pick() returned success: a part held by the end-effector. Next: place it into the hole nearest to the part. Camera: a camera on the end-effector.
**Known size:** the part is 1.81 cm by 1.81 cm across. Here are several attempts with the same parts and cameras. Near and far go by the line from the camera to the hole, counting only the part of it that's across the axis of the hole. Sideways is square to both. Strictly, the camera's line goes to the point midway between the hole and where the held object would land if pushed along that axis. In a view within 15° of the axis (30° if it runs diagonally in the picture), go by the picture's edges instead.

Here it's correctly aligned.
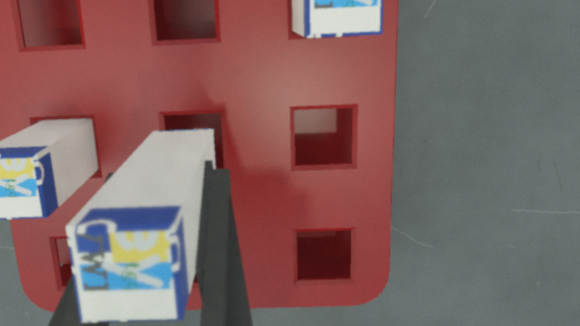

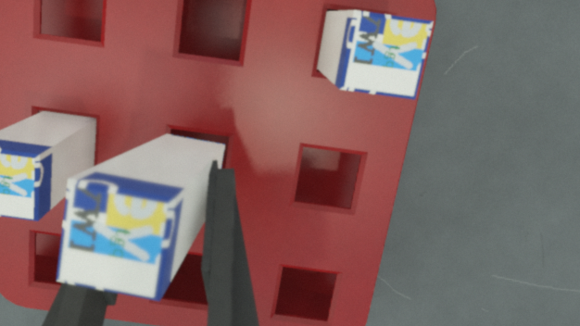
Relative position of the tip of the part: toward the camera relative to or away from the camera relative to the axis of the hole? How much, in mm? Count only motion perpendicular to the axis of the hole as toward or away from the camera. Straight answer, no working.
toward, 1.9 mm
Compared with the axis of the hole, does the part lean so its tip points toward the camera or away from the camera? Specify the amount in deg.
away, 5°
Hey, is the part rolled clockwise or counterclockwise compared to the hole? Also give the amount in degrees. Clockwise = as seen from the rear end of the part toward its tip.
clockwise, 2°
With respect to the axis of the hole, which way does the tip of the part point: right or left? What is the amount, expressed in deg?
right, 5°
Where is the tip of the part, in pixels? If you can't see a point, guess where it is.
(192, 167)
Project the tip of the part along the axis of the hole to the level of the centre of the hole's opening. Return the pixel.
(197, 156)
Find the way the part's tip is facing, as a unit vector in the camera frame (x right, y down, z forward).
[0.08, -0.15, 0.99]

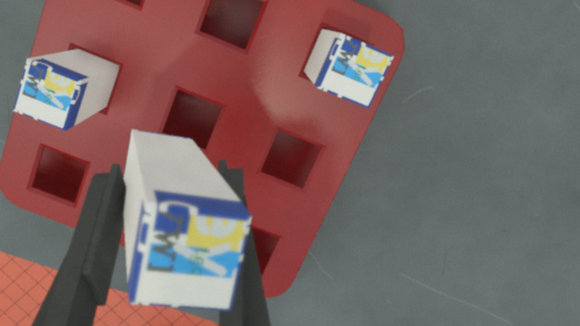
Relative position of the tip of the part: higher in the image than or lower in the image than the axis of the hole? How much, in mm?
lower, 1.7 mm
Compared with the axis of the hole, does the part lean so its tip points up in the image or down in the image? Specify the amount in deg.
down, 3°
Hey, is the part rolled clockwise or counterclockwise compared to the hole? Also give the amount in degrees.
counterclockwise, 10°
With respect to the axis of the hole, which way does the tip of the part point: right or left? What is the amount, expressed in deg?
left, 16°
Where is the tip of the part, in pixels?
(156, 162)
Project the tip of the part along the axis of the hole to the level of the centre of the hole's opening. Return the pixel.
(183, 124)
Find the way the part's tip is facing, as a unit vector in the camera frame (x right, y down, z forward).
[-0.24, -0.22, 0.95]

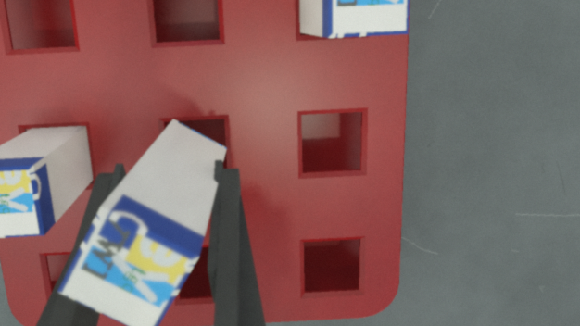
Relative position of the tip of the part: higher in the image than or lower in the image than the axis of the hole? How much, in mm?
0.0 mm
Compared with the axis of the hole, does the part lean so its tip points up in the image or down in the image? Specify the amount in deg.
0°
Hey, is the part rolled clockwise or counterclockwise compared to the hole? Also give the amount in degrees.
clockwise, 32°
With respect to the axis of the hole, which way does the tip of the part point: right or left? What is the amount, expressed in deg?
right, 3°
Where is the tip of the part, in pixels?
(186, 157)
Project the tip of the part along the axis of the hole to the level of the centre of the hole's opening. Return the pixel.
(189, 151)
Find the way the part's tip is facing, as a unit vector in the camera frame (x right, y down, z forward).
[0.03, -0.27, 0.96]

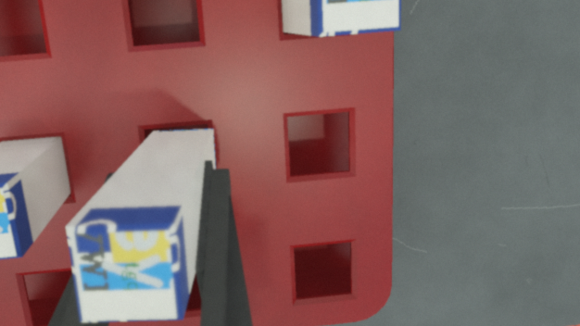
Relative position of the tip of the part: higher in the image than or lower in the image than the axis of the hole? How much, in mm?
higher, 0.4 mm
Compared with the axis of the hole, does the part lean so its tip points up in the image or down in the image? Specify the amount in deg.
up, 1°
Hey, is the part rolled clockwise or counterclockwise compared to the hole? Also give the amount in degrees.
clockwise, 1°
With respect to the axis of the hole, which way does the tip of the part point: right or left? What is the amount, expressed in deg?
right, 7°
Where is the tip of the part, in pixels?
(186, 157)
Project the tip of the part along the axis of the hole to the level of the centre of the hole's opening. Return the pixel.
(186, 157)
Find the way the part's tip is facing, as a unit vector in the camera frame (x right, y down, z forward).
[0.03, -0.27, 0.96]
